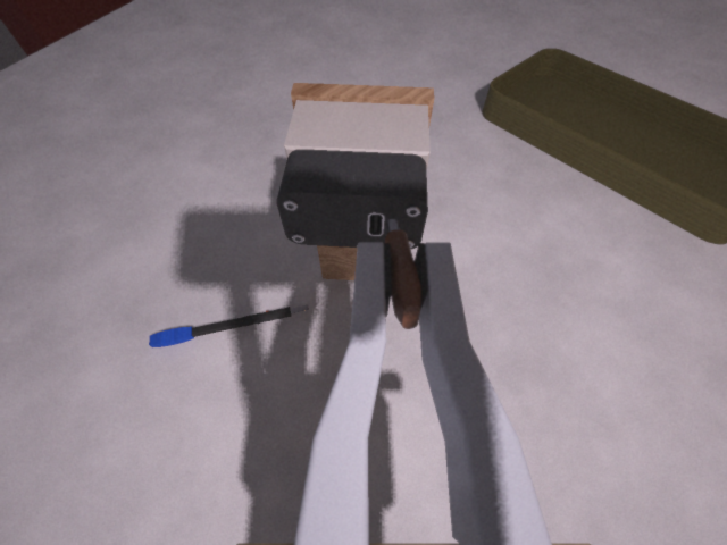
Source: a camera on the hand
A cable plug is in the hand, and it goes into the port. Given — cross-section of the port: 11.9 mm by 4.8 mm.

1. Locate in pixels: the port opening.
(375, 225)
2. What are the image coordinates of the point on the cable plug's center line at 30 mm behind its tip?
(405, 294)
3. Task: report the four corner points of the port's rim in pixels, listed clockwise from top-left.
(369, 214), (382, 214), (381, 235), (369, 234)
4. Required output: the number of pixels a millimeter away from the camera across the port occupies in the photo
1.7
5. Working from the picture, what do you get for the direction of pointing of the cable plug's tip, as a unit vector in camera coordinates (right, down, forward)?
[-0.09, -0.73, 0.68]
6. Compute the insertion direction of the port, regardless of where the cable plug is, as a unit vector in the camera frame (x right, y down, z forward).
[0.07, -0.85, 0.53]
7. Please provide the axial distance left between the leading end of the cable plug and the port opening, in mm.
9.1 mm
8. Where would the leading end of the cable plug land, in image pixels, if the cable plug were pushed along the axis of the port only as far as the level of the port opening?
(391, 212)
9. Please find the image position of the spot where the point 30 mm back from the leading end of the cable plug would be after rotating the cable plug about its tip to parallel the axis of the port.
(389, 306)
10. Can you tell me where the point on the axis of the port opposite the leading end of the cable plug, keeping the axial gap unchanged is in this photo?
(374, 243)
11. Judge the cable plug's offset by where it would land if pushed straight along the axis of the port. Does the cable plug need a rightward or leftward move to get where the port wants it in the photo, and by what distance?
Leftward, 5.8 mm
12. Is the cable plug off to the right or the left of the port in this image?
The right
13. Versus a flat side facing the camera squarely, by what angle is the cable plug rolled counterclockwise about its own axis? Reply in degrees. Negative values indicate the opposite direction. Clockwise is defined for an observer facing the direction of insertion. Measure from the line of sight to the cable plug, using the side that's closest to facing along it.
-13
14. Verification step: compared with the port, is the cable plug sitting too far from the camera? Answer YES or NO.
NO
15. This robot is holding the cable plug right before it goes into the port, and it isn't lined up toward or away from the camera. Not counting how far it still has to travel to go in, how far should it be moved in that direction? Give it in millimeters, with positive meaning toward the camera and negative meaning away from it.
-7.2 mm
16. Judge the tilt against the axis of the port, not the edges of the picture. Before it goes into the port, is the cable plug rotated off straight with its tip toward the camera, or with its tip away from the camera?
It's rotated with its tip away from the camera.
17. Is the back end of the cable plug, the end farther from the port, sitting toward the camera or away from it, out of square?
Toward the camera
